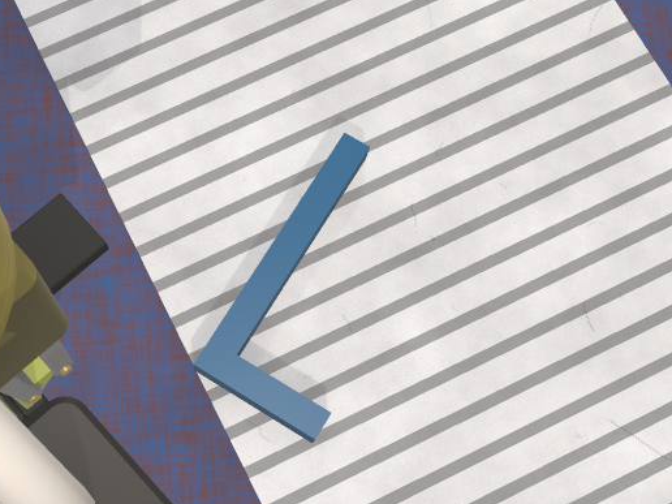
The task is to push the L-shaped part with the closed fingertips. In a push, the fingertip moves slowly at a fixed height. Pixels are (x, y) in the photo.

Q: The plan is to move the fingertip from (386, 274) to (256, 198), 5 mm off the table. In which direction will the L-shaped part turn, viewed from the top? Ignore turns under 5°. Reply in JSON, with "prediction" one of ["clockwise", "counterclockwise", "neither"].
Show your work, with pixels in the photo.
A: In the photo, it goes mostly left.
The center of mass is at (281, 294).
The push's line passes above the center of mass.
Pushing left, above the center of mass, turns it counterclockwise.
Answer: {"prediction": "counterclockwise"}
